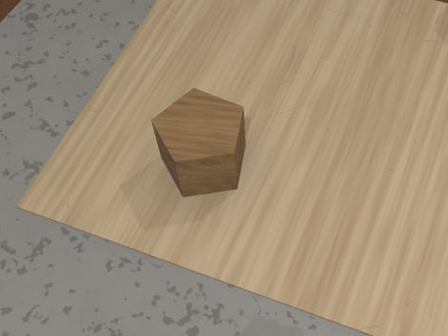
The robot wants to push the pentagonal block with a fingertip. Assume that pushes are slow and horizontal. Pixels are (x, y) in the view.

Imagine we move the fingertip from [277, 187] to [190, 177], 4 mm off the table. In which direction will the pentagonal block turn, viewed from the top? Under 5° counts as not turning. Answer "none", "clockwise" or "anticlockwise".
clockwise
